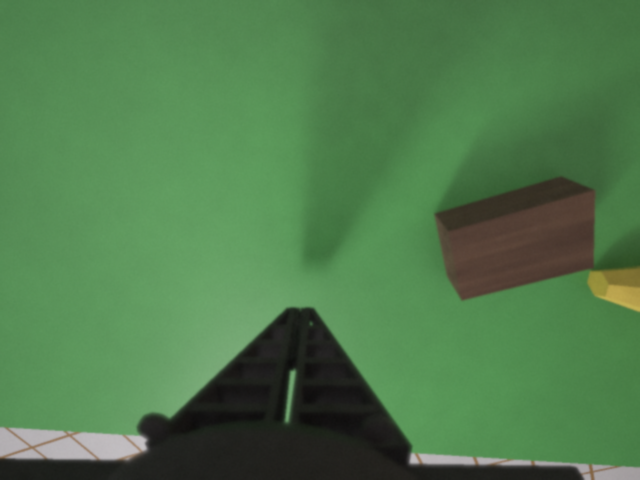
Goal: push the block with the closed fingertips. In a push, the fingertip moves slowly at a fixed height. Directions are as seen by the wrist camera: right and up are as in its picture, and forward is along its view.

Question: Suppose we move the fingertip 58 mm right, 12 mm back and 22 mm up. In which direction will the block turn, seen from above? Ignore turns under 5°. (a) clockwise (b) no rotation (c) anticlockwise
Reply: b

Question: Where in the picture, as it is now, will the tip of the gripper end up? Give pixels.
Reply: [493, 248]

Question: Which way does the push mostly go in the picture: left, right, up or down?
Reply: right

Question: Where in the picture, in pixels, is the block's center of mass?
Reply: [510, 239]

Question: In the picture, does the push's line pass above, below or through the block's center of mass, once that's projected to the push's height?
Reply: Through it
